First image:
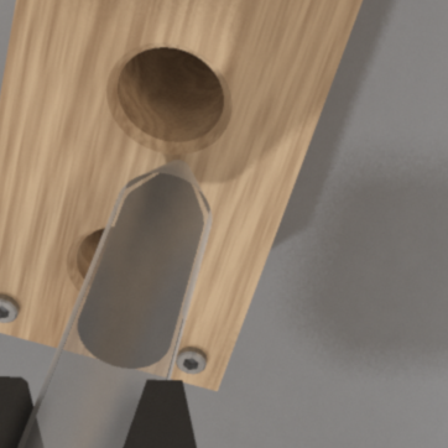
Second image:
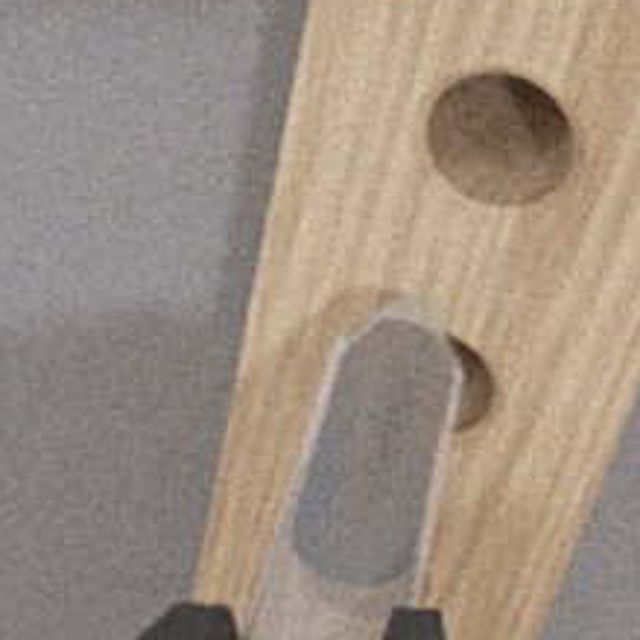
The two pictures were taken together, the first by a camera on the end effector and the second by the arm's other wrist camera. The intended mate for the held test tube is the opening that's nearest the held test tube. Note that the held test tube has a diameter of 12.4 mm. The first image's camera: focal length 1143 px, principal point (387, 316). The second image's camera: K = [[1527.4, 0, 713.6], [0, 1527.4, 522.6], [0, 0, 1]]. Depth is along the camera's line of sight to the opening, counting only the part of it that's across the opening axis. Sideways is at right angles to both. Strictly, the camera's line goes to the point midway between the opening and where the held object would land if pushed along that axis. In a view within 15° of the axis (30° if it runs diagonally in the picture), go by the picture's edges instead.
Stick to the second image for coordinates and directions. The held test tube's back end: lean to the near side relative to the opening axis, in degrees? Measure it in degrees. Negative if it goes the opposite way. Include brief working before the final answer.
Tip at (412, 307)
30 mm back along its center line: (364, 499)
If it were straight, that would be at (359, 495)
The difference has a component of 3.1 px to the far side
At about 8.73 px/mm, that's 3.1 / 8.73 = 0.4 mm
Its back end leans asin(0.4 / 30) = 1° that way, so its tip points to the near side
So: -1

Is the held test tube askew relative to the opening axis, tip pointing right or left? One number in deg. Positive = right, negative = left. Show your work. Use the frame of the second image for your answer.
Tip at (412, 307)
30 mm back along its center line: (364, 499)
If it were straight, that would be at (359, 495)
The difference has a component of 6.2 px right
At about 11.88 px/mm, that's 6.2 / 11.88 = 0.5 mm
Its back end leans asin(0.5 / 30) = 1° that way, so its tip points left
So: -1

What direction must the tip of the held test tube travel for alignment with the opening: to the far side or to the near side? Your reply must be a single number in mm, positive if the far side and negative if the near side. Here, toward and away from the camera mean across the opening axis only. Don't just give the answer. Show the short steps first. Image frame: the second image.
The second image: tip at (412, 307), opening at (426, 391)
The first image: tip at (178, 169), opening at (169, 100)
Let g be the gap along the axis, d the offset away from the second image's camera, and s the offset to the right in the second image
s ≈ -3.5 mm
In the second image it looks -7.8 mm out along the axis: 0.6 g + 0.8 d + 0.01 s = -7.8
In the first image it looks 8.3 mm out along the axis: 0.51 g - 0.86 d + 0.05 s = 8.3
Solving: g = 0.1 mm, d = -9.8 mm
So: 9.8
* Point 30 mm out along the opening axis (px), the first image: (124, 232)
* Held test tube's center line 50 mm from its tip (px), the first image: (94, 423)
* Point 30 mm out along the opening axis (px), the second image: (377, 582)
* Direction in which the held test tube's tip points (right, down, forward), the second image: [-0.01, -0.66, 0.75]
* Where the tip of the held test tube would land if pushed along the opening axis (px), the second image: (413, 306)
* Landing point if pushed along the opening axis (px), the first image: (179, 168)

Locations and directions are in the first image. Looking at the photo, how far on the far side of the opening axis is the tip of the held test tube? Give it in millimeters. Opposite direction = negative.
9.7

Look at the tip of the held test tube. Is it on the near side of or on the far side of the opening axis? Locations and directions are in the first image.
Far side

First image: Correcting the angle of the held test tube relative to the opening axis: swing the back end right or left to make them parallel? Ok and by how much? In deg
Right, 1°
